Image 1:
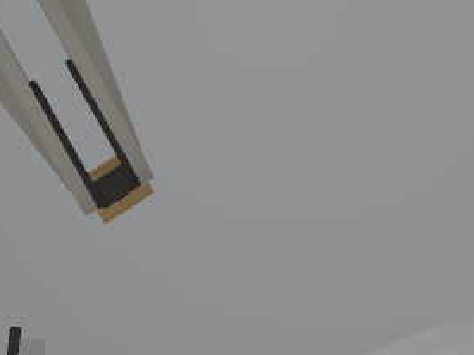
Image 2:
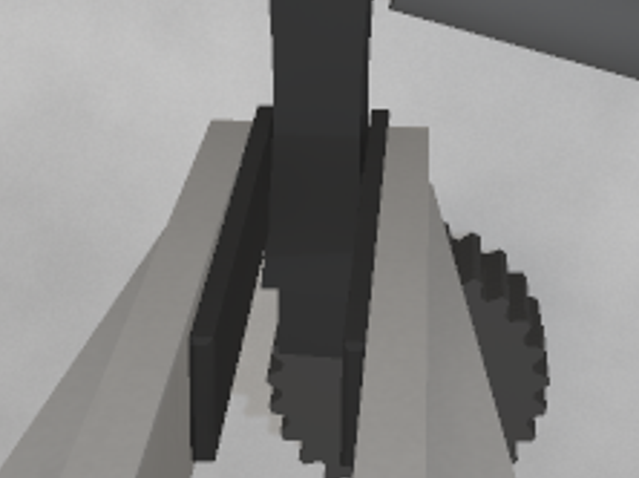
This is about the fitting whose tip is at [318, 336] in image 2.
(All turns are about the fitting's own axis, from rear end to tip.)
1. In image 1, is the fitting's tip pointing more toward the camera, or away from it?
Toward
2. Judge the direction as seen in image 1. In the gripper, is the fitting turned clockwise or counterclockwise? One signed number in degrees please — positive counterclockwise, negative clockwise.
4
